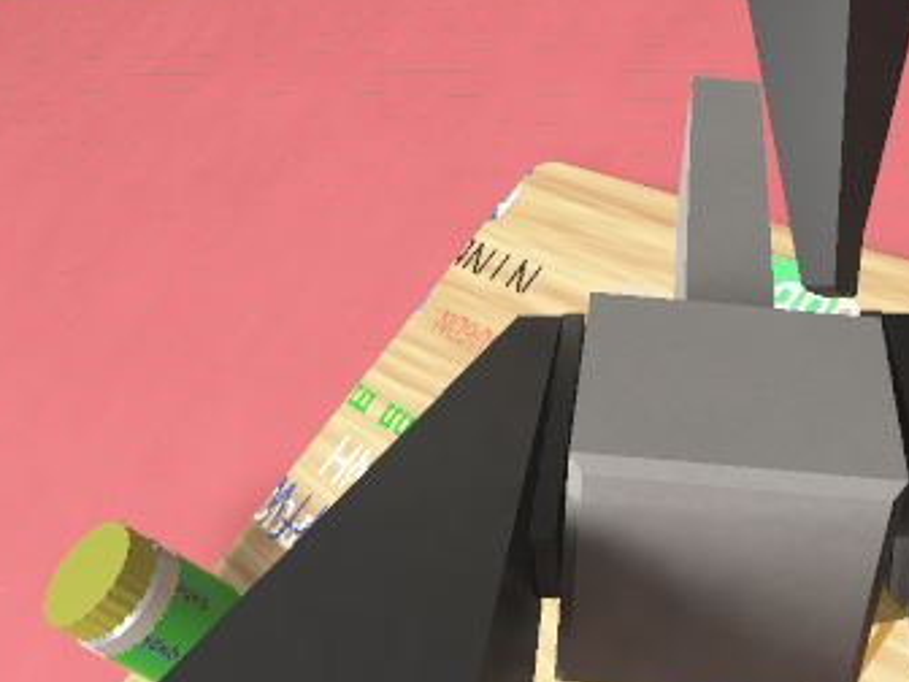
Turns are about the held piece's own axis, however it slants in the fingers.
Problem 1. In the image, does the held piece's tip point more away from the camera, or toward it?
Away
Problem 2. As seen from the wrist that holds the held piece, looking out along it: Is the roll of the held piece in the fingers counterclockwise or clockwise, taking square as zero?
Clockwise
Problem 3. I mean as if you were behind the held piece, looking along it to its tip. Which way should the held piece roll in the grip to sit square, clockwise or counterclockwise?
Counterclockwise
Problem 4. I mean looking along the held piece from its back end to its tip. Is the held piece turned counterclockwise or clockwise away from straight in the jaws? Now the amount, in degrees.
Clockwise, 7°
